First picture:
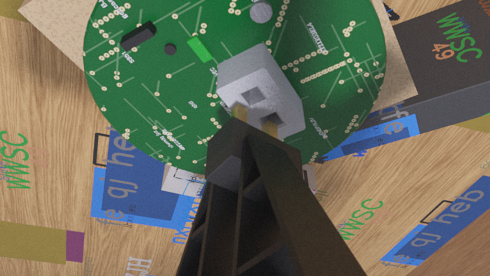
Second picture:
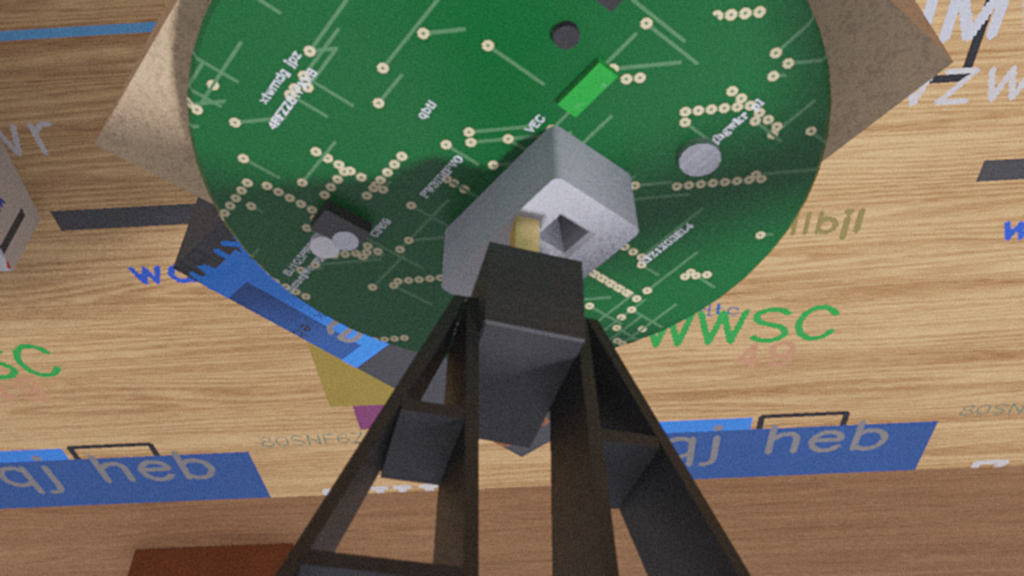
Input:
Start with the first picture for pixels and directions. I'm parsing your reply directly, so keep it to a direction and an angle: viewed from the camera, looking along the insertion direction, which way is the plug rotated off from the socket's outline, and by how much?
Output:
counterclockwise 23.5°
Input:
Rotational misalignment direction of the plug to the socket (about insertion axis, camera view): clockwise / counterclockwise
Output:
counterclockwise
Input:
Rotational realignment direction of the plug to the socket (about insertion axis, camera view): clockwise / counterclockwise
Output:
clockwise
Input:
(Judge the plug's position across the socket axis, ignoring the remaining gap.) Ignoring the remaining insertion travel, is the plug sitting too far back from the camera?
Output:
Yes.
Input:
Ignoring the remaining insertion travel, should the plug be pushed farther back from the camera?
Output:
No.
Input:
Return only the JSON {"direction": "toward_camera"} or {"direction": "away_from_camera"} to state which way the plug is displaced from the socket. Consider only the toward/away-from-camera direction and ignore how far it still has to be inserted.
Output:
{"direction": "away_from_camera"}
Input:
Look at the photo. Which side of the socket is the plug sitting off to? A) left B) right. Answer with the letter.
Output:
A
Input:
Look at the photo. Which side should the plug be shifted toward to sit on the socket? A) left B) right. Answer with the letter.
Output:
B
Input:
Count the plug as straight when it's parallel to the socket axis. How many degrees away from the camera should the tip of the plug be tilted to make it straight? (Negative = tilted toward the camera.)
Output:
1.6°
